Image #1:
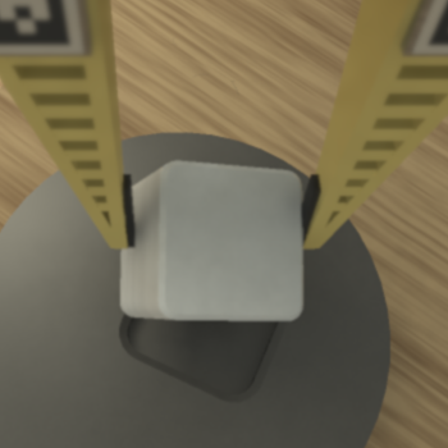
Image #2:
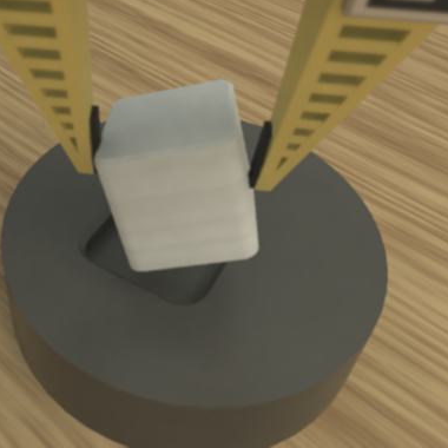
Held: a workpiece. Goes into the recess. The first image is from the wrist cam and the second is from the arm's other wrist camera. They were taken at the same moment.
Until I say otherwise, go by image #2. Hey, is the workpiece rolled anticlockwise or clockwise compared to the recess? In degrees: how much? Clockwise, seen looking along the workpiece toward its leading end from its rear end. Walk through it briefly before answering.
Across its leading end, its midline runs from (140, 234) to (252, 219)
Matched to the recess, that would run from (147, 218) to (247, 235)
So it's rolled about 25° anticlockwise
So: Anticlockwise, 25°

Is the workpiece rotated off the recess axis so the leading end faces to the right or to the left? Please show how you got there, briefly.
Leading end at (195, 226)
30 mm back along its center line: (167, 123)
If it were straight, that would be at (209, 133)
The difference has a component of 43.3 px to the left
At about 4.56 px/mm, that's 43.3 / 4.56 = 9.5 mm
Its rear end leans asin(9.5 / 30) = 18° that way, so its leading end points to the right
So: Right

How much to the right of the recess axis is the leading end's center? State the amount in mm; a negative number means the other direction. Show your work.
Leading end at (195, 226), recess at (163, 233)
Gap along the axis ≈ 16.0 mm
Pushed straight in, it lands at (188, 267)
Its miss has a component of 29.1 px to the right
Scale that way ≈ 3.67 px/mm
Offset = 29.1 / 3.67 = 7.9 mm
So: 7.9

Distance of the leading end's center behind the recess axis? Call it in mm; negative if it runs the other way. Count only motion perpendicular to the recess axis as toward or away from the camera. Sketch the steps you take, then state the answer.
Leading end at (195, 226), recess at (163, 233)
Gap along the axis ≈ 16.0 mm
Pushed straight in, it lands at (188, 267)
Its miss has a component of 29.4 px toward the viewer
Scale that way ≈ 2.81 px/mm
Offset = 29.4 / 2.81 = 10.5 mm
So: -10.5

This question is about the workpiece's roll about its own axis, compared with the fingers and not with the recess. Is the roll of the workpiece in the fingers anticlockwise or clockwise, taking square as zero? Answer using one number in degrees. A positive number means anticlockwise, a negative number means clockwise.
-1

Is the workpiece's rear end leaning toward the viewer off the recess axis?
No

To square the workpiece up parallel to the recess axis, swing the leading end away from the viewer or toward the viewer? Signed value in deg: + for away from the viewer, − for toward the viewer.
8

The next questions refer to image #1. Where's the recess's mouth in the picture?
(209, 309)

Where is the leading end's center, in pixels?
(182, 253)

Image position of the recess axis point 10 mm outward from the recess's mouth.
(212, 302)

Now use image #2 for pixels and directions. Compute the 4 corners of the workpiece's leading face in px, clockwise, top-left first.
(145, 201), (249, 186), (255, 257), (134, 272)

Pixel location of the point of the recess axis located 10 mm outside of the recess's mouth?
(166, 209)

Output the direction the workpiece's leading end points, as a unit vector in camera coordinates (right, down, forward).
[0.26, 0.83, 0.50]

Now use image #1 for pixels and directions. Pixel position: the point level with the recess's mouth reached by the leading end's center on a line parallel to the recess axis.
(180, 267)

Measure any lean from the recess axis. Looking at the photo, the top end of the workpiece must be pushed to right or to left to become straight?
left
